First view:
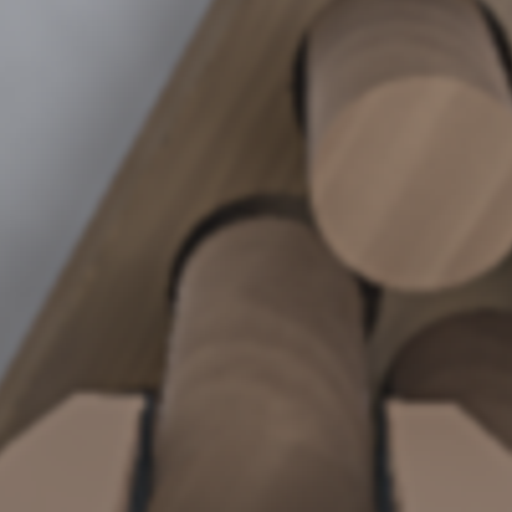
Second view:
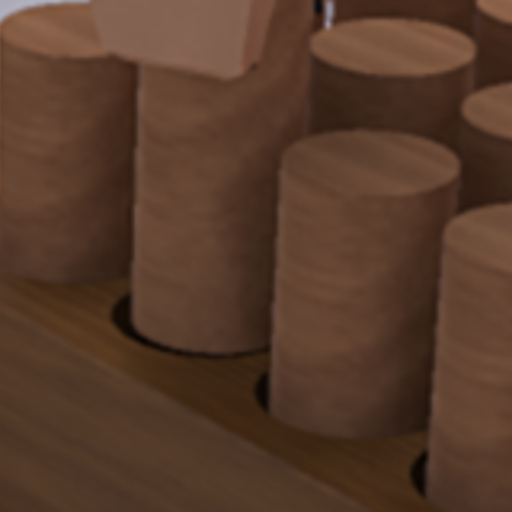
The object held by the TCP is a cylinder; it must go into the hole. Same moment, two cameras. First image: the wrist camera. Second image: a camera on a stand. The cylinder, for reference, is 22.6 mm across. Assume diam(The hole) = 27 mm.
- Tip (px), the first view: (269, 302)
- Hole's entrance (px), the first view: (275, 293)
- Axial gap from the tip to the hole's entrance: 0.2 mm
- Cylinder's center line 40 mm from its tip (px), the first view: (264, 463)
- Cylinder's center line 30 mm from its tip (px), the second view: (222, 113)

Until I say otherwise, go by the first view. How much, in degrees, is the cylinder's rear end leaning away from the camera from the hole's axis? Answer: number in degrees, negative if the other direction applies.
0
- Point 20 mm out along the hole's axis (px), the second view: (214, 181)
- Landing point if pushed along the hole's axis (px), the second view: (214, 320)
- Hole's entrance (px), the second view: (208, 317)
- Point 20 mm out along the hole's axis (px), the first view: (273, 366)

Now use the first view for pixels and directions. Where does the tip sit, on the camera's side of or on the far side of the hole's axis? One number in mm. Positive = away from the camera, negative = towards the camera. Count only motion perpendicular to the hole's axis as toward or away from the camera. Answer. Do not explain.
1.2

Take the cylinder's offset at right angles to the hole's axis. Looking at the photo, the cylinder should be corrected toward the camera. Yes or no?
Yes
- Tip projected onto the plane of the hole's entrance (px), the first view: (269, 302)
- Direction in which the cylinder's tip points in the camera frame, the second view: [0.02, 0.89, 0.46]

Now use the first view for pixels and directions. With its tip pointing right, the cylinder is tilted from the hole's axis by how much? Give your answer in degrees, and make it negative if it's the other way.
0

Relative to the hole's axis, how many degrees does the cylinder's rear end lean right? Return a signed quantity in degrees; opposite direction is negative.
0
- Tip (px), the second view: (214, 319)
